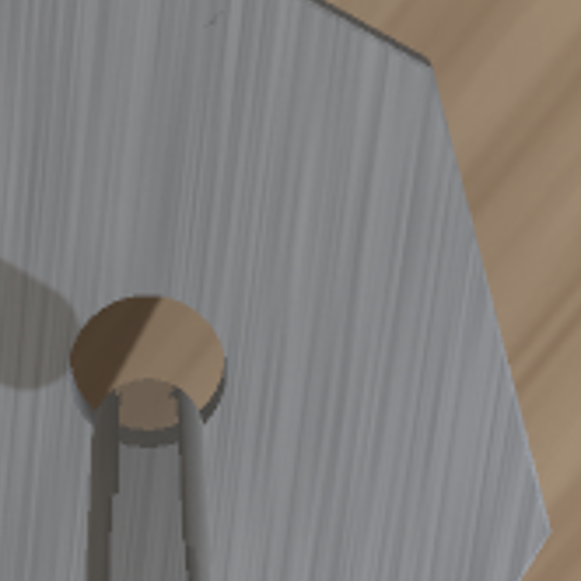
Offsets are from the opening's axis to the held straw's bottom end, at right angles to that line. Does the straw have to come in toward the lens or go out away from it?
in
